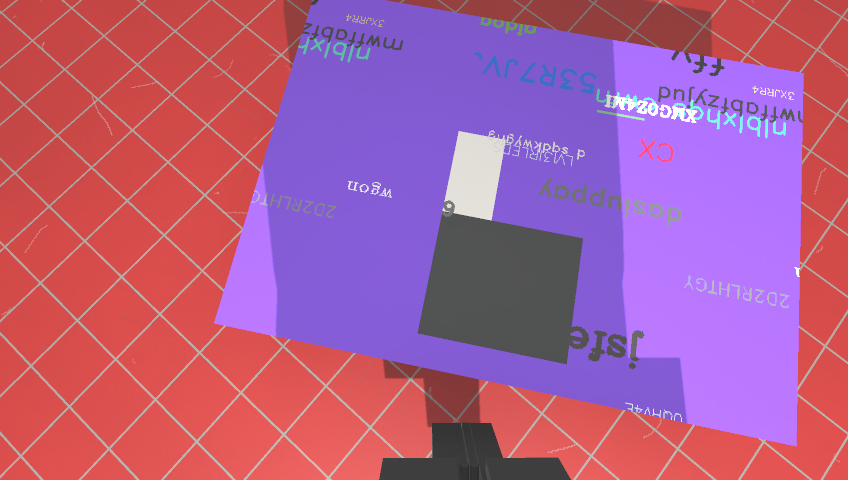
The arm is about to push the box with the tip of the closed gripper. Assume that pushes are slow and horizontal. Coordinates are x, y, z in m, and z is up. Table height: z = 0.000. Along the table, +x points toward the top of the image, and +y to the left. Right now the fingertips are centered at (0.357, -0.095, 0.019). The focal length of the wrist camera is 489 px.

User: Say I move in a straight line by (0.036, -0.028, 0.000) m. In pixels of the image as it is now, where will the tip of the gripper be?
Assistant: (555, 326)

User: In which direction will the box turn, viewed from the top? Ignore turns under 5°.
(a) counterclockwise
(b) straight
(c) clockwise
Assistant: a
